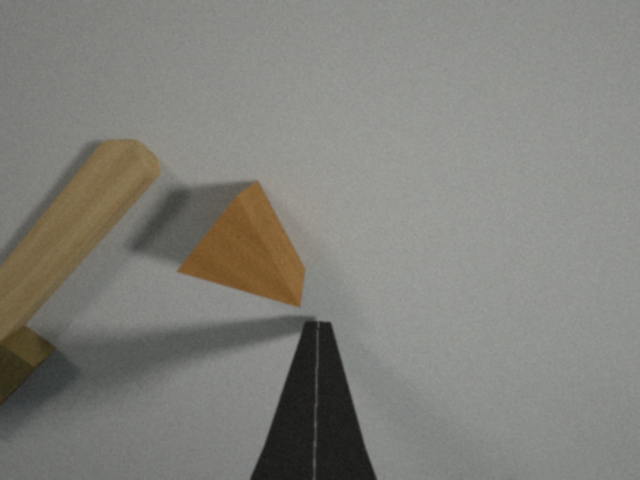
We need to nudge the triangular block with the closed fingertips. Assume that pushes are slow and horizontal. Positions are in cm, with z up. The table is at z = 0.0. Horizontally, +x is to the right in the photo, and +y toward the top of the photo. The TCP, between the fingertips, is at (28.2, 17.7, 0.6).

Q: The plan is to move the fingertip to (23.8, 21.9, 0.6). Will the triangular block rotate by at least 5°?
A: Yes

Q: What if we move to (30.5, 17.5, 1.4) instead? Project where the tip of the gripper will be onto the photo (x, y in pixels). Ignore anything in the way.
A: (371, 342)
